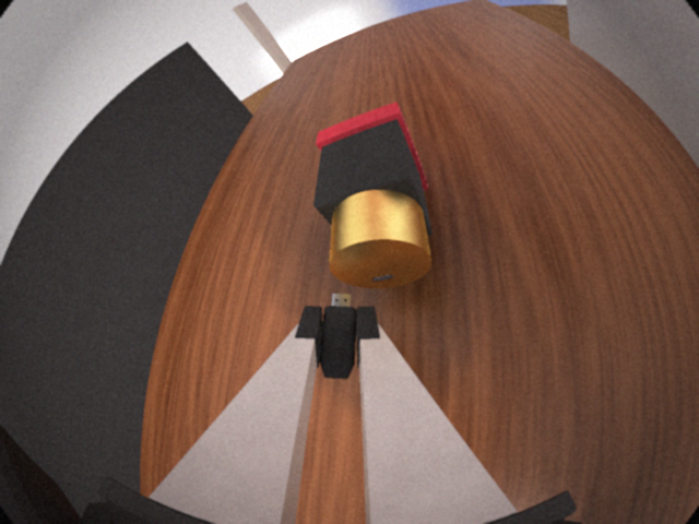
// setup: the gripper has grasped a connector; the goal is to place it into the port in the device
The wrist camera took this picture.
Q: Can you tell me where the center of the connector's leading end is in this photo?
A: (341, 294)

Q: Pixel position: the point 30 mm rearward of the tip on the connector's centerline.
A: (337, 362)

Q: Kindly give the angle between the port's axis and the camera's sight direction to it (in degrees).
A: 64 deg

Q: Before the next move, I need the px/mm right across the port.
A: 2.2

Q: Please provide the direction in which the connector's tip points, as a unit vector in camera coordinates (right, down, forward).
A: [0.05, -0.82, 0.56]

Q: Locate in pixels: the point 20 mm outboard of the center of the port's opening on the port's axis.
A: (384, 321)

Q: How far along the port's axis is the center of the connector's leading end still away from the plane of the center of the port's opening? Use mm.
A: 8 mm

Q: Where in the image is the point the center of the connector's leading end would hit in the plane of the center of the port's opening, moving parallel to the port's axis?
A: (342, 277)

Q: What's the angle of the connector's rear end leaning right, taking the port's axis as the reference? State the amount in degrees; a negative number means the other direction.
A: -1

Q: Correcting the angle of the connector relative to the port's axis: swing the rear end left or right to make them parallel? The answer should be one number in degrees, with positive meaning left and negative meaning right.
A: -1

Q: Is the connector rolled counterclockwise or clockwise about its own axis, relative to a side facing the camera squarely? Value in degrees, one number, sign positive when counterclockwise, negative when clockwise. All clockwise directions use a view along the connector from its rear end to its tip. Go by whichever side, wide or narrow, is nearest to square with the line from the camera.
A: 3

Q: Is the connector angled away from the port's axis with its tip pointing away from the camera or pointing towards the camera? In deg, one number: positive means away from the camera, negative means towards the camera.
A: 5

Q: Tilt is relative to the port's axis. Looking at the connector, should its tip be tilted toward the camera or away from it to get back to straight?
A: toward

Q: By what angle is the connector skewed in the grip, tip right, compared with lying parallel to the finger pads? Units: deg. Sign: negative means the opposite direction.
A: 3

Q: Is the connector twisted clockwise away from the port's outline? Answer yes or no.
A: Yes
